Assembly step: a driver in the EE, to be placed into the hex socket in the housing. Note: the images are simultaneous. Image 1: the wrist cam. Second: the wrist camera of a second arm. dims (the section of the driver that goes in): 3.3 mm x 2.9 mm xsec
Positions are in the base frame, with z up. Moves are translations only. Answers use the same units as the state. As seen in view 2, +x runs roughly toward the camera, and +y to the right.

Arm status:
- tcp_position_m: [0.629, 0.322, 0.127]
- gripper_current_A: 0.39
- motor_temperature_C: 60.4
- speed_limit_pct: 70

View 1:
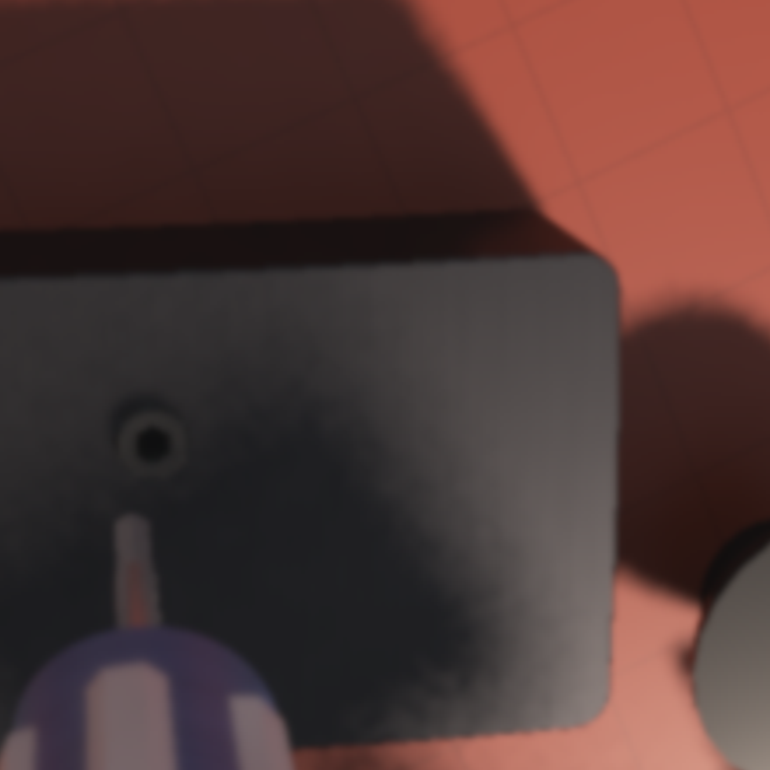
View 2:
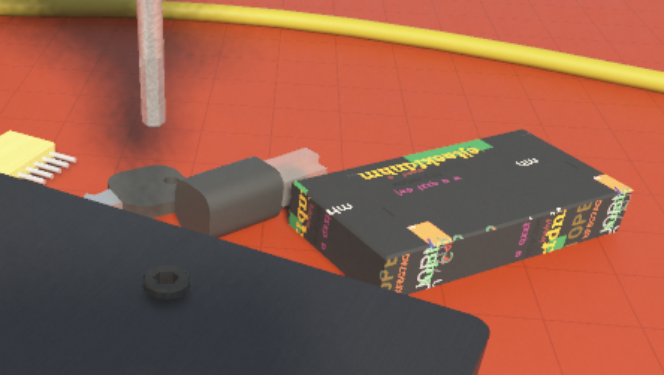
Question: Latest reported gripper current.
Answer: 0.39 A
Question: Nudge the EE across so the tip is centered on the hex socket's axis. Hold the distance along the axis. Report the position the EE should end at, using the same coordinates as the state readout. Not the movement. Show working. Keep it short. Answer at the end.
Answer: Now at [0.629, 0.322, 0.127]
Move by [0.001, 0.002, 0.000]
x: 0.629 + 0.001 = 0.630
y: 0.322 + 0.002 = 0.324
z: 0.127 + 0.000 = 0.127
=> [0.630, 0.324, 0.127]
